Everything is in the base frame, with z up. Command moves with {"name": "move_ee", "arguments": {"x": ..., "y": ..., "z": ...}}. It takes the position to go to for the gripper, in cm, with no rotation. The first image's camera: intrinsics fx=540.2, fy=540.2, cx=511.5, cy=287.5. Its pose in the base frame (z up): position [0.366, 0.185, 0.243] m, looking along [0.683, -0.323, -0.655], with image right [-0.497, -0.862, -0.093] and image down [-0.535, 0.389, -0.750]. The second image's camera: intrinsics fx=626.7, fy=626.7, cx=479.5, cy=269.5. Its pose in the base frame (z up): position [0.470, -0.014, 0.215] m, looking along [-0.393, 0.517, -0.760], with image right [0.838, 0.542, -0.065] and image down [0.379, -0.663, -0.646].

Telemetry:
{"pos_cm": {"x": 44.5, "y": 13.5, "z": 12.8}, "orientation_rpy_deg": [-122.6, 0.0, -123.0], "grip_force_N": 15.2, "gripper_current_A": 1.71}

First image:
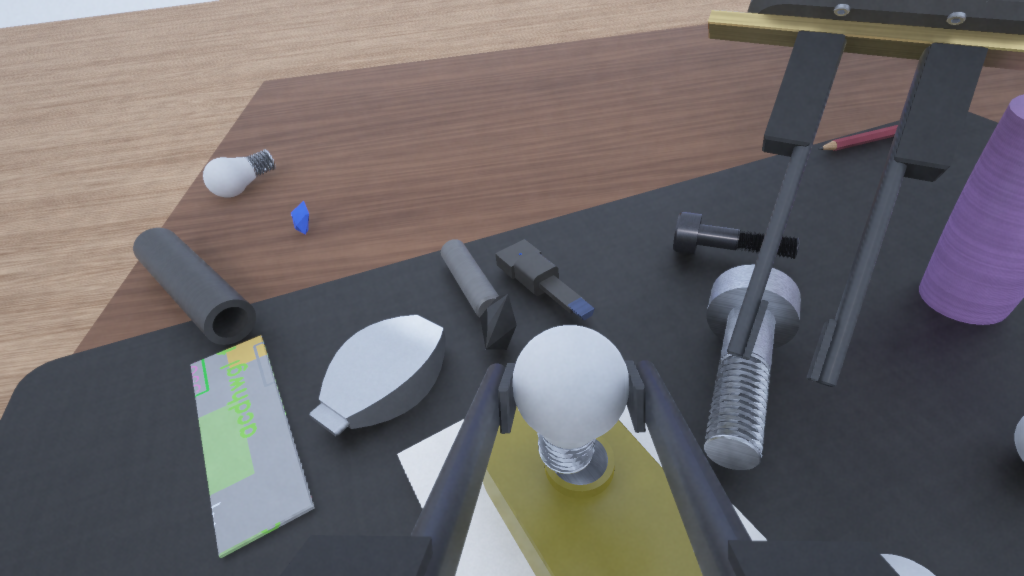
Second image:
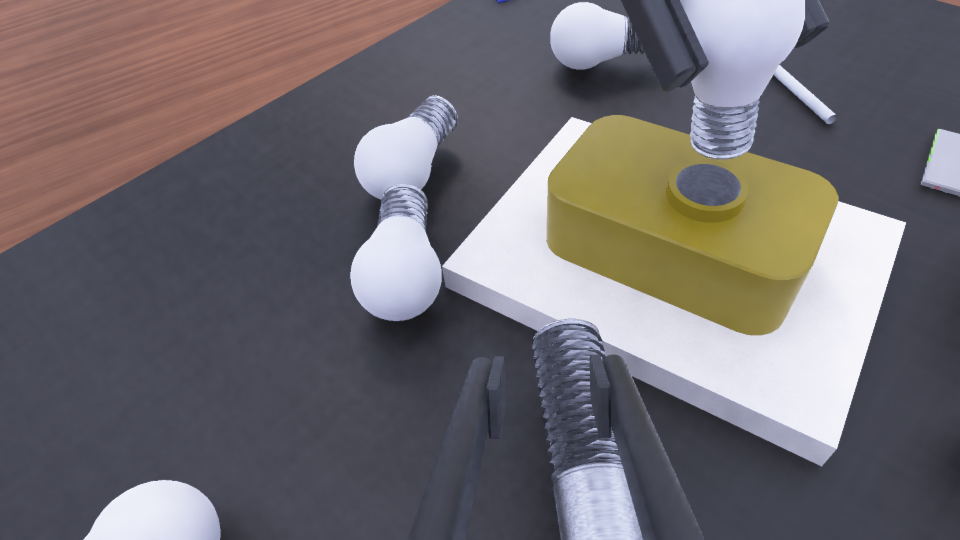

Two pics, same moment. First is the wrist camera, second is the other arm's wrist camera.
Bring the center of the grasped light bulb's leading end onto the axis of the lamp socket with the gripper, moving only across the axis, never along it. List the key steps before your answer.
Now at {"x": 44.5, "y": 13.5, "z": 12.8}
Move by {"x": 0.1, "y": -0.5, "z": 0.0}
x: 44.5 + 0.1 = 44.6
y: 13.5 - 0.5 = 13.0
z: 12.8 + 0.0 = 12.8
So: {"name": "move_ee", "arguments": {"x": 44.6, "y": 13.0, "z": 12.8}}
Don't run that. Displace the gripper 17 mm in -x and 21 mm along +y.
{"name": "move_ee", "arguments": {"x": 42.8, "y": 15.6, "z": 12.8}}
